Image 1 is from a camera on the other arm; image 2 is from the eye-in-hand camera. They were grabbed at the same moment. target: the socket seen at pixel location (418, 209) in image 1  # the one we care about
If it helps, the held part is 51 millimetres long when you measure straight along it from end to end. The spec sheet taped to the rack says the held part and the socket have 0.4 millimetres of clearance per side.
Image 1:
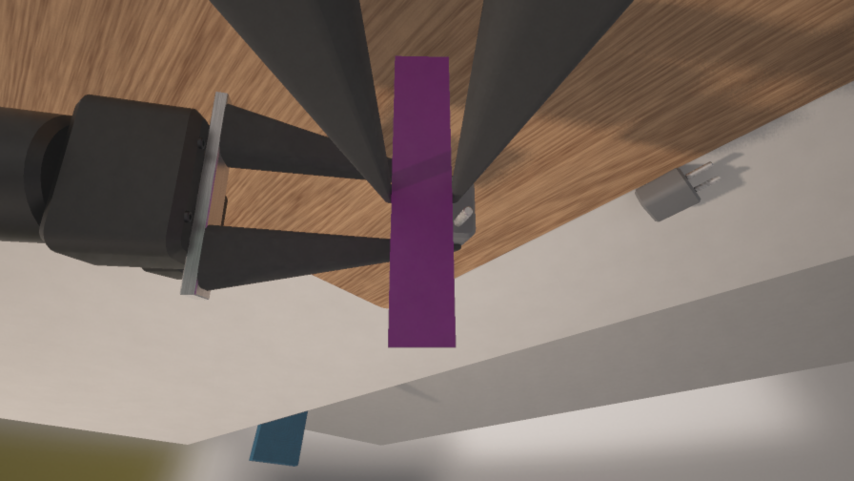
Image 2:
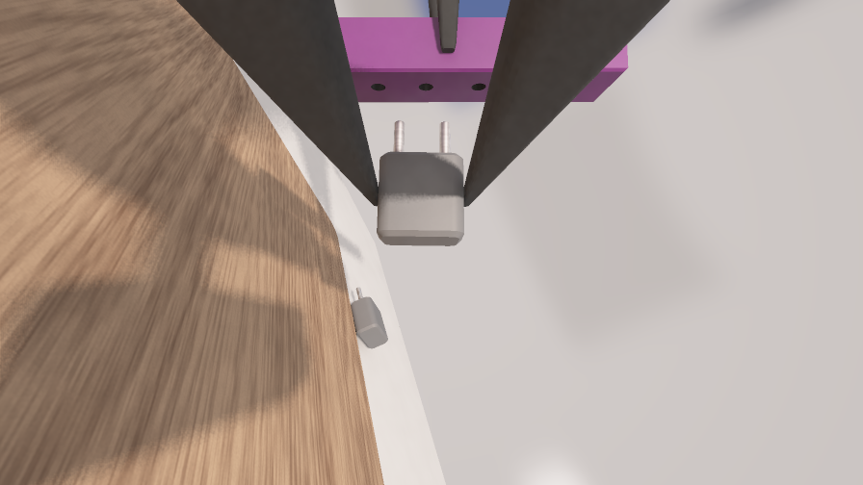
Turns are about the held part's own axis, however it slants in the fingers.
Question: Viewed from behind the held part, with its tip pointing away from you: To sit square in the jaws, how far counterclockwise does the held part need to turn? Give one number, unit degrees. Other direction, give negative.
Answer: 0
